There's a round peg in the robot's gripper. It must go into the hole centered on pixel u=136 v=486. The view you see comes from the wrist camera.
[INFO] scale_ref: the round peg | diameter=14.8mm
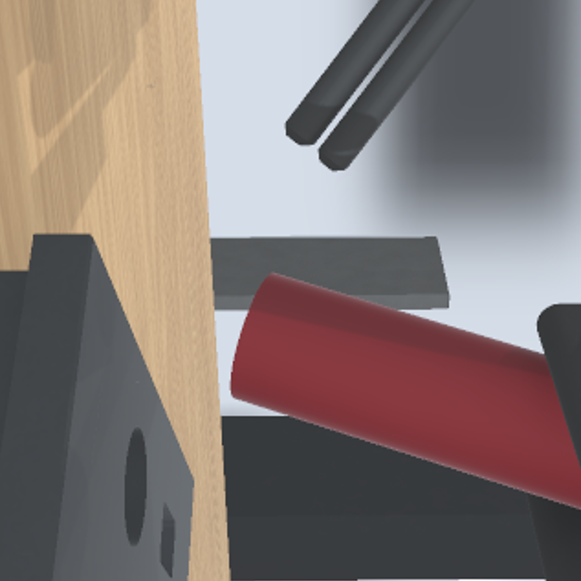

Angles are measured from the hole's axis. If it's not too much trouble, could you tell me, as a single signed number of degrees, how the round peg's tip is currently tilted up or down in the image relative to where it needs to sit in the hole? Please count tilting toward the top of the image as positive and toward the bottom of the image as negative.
+18°
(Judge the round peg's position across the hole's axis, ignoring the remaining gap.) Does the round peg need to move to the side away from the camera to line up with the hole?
Yes
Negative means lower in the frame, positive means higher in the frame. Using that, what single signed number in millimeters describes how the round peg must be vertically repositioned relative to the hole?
-18 mm
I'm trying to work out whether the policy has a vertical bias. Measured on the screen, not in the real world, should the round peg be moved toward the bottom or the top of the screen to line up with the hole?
Bottom
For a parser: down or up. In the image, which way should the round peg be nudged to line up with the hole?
down
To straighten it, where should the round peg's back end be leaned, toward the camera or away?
It should be leaned away from the camera.
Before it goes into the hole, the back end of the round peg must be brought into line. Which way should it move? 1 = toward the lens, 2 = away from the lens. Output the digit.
2
